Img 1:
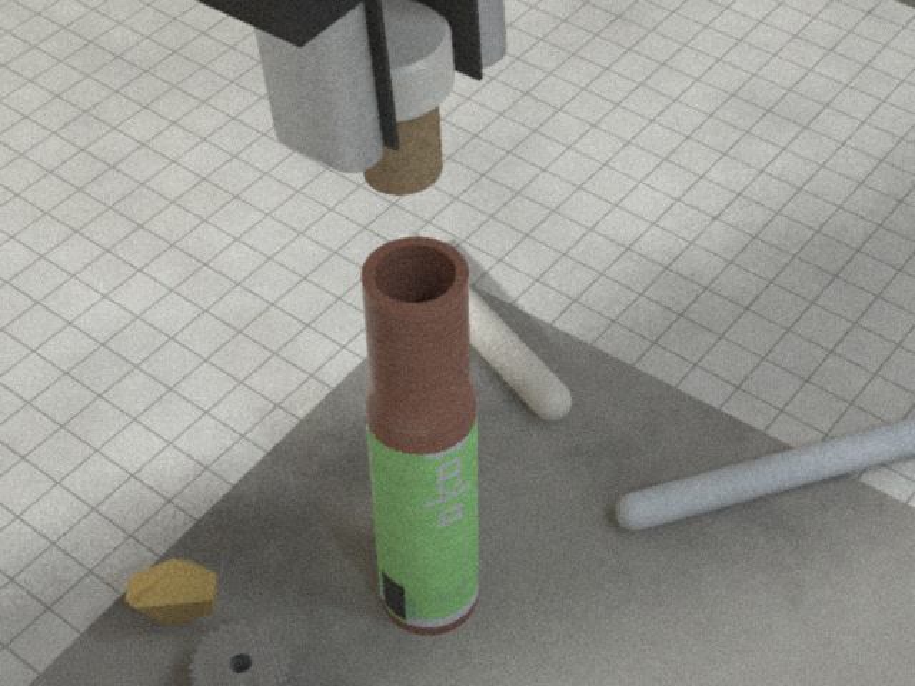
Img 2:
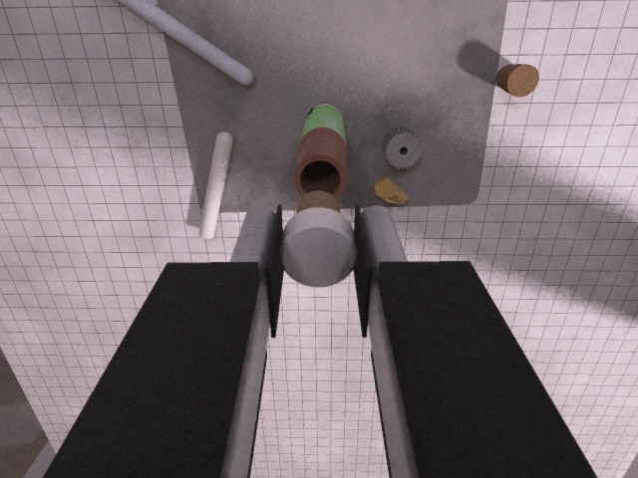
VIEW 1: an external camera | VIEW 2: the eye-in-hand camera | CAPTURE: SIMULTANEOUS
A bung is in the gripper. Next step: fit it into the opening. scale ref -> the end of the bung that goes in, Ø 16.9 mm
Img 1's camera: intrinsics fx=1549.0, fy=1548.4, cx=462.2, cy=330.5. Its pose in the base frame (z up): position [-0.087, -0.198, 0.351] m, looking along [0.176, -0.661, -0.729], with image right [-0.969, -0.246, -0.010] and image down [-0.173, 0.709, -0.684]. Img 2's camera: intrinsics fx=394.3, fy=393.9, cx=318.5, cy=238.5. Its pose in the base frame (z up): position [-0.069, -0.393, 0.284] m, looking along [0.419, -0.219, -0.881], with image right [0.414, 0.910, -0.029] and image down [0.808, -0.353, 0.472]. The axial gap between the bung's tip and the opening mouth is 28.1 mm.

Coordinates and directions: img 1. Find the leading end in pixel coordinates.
(403, 168)
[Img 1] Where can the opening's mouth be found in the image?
(414, 273)
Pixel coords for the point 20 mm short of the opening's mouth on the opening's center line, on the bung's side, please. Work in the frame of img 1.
(411, 203)
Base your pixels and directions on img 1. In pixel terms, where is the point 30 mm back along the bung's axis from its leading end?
(387, 45)
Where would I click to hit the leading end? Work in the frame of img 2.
(318, 210)
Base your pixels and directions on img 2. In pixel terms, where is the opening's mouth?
(320, 180)
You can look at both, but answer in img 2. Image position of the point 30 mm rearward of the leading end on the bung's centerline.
(318, 254)
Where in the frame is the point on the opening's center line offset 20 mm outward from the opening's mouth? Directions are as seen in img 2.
(318, 197)
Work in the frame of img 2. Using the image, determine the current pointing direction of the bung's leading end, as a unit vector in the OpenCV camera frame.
[0.00, -0.51, 0.86]
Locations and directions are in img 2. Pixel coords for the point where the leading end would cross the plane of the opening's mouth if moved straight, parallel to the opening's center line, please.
(320, 184)
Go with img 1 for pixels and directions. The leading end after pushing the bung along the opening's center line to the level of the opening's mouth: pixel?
(408, 269)
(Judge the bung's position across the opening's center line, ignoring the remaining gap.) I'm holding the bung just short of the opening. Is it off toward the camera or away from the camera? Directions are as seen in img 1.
It's off away from the camera.
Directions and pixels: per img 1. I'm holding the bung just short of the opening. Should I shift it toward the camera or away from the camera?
I should shift it toward the camera.
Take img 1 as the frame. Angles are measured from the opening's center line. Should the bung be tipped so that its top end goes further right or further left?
right
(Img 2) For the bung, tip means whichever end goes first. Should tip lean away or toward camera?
away
